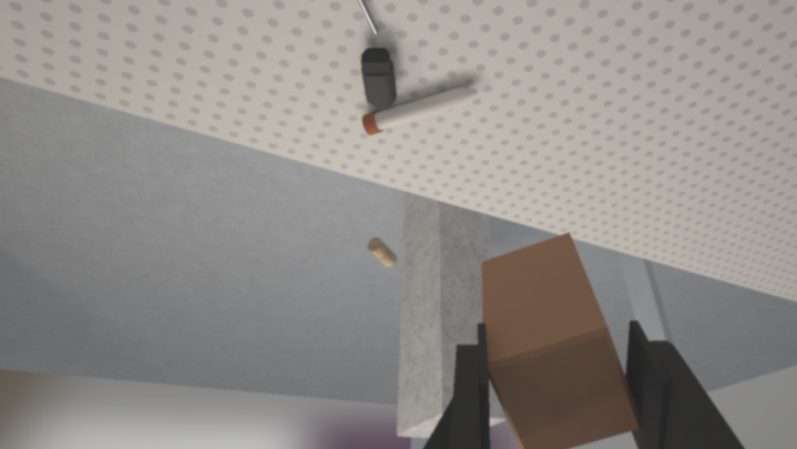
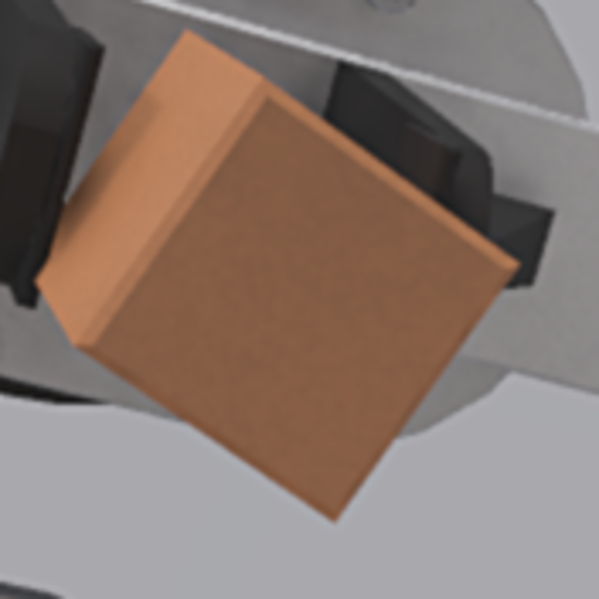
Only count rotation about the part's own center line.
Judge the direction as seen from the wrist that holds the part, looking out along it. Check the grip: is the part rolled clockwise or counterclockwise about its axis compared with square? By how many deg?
20° counterclockwise
